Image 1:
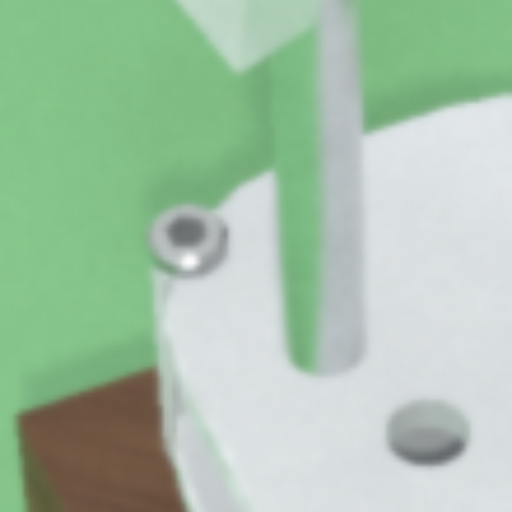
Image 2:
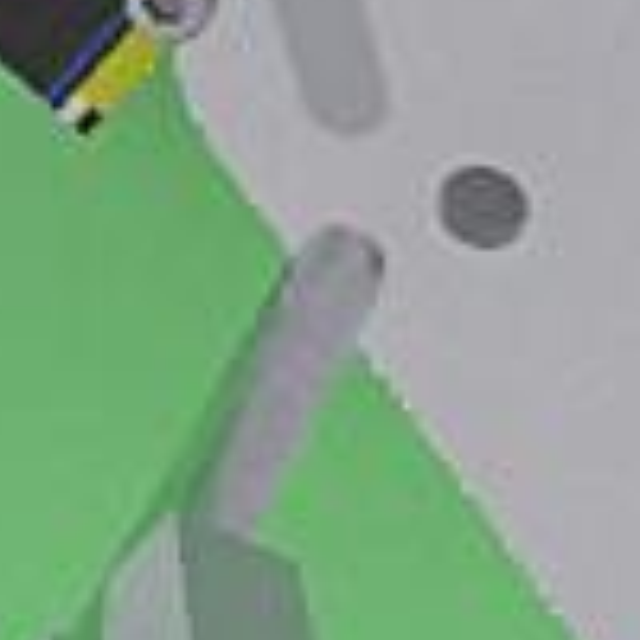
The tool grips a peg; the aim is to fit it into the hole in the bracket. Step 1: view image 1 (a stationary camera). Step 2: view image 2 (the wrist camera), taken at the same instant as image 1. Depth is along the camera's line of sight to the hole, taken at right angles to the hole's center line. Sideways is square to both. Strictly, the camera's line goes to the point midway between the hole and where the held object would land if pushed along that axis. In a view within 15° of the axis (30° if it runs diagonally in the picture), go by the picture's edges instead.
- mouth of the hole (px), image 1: (428, 432)
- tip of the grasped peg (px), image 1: (325, 343)
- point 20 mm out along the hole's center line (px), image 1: (427, 267)
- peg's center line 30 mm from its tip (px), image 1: (316, 79)
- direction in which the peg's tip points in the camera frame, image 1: [-0.03, 0.57, 0.82]
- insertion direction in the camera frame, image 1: [-0.03, 0.57, 0.82]
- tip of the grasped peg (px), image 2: (341, 266)
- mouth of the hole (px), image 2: (482, 208)
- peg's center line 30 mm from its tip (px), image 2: (205, 513)
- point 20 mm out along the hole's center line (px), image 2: (418, 347)
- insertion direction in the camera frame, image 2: [0.29, -0.56, 0.77]
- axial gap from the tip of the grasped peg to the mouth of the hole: 9.8 mm
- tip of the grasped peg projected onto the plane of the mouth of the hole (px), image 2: (376, 203)
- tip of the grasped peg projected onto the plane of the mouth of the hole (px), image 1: (327, 422)
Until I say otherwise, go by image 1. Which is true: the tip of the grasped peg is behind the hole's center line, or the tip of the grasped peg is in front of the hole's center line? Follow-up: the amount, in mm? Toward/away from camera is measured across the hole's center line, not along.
behind, 1.1 mm
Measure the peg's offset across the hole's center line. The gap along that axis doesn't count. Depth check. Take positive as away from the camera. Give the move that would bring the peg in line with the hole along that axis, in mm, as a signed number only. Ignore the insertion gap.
-1.1
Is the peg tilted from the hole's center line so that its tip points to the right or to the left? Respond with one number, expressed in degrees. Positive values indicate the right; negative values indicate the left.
0
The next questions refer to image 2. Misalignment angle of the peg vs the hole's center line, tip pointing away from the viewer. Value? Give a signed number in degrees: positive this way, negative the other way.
0
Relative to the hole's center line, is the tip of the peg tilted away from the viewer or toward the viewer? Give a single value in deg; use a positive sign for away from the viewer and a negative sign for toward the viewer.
0
